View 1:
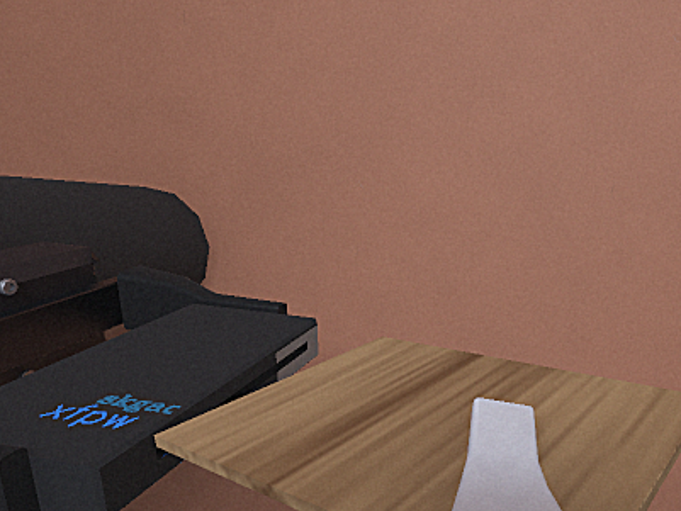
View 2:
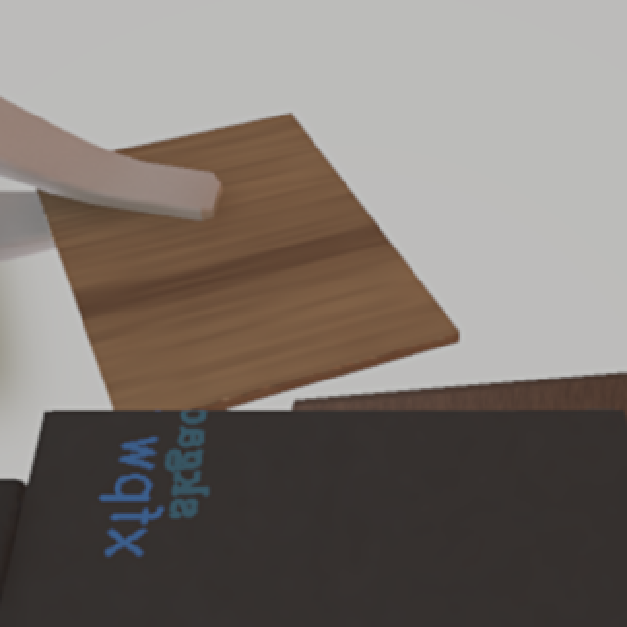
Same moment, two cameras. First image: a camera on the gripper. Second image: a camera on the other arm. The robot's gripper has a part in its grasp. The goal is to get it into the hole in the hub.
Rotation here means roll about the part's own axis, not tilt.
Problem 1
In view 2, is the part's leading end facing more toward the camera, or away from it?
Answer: toward
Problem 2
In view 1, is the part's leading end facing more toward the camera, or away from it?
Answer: away
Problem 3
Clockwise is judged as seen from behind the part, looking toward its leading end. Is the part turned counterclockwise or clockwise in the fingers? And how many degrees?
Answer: 3.5° counterclockwise
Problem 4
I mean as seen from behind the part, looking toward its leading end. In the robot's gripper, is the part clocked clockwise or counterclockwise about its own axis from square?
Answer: counterclockwise
